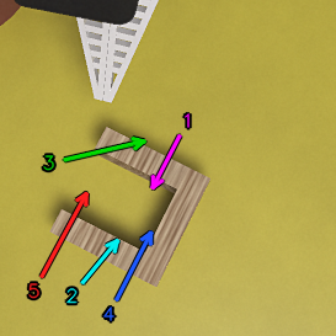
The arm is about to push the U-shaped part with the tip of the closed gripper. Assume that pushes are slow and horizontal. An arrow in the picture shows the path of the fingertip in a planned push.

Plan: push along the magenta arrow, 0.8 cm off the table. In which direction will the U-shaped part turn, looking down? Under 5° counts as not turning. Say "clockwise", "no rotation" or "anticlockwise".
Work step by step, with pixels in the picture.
The push goes from [179, 136] to [152, 187].
In the picture, it goes mostly down.
The center of mass is at [141, 211].
The push's line passes through the center of mass.
Pushing down, through the center of mass, slides it with almost no turn.
Answer: no rotation
